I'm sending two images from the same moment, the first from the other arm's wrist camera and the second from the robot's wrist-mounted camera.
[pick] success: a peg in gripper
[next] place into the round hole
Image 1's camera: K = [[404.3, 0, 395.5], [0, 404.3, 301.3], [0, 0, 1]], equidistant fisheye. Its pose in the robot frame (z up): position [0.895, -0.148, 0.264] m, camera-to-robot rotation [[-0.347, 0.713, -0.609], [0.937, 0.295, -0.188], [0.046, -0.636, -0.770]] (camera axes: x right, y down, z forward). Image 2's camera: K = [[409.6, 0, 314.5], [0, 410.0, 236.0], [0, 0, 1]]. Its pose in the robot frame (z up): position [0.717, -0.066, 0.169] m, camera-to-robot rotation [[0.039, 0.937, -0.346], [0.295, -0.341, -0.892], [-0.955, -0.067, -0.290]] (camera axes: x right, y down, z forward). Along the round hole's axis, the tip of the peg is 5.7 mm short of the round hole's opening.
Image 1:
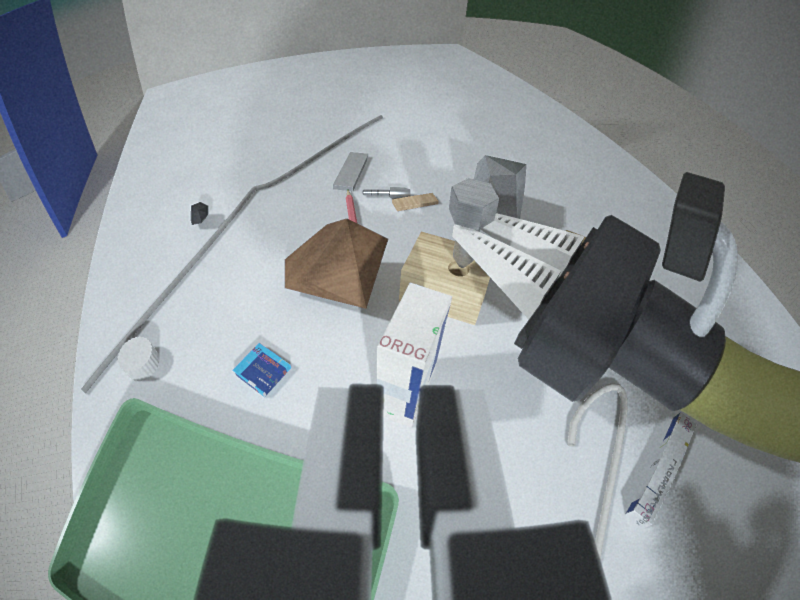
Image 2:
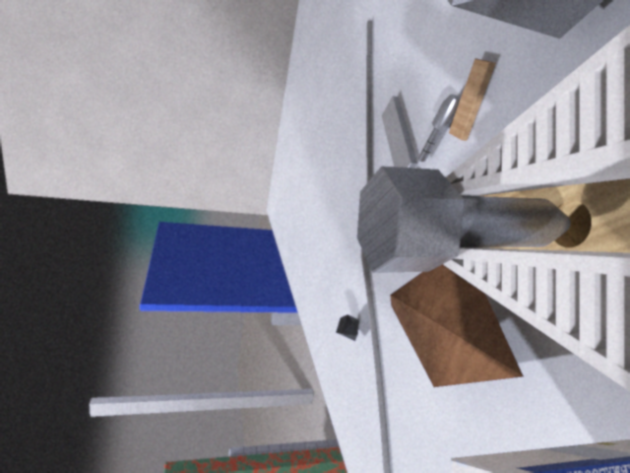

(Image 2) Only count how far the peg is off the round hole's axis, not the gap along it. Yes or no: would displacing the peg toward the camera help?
No

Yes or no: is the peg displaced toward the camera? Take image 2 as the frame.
Yes

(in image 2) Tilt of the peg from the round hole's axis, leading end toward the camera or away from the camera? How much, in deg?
0.5° away

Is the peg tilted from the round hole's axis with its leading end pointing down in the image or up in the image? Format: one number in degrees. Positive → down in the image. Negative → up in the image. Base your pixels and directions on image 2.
-3.8

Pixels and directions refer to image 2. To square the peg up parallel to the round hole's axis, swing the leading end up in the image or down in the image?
down

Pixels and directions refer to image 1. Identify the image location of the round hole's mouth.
[458, 268]

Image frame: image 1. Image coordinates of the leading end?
[462, 264]

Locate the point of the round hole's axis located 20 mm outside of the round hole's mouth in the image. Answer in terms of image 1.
[462, 250]

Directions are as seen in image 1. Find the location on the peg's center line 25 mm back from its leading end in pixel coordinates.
[466, 242]

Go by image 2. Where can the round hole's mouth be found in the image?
[569, 224]

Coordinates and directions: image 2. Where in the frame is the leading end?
[562, 223]

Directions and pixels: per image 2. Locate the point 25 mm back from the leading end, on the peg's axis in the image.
[504, 222]

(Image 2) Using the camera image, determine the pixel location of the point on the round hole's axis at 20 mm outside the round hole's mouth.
[524, 219]

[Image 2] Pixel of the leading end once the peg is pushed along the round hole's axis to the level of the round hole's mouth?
[575, 224]

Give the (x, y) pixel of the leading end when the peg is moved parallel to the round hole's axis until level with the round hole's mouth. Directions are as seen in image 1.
[460, 270]
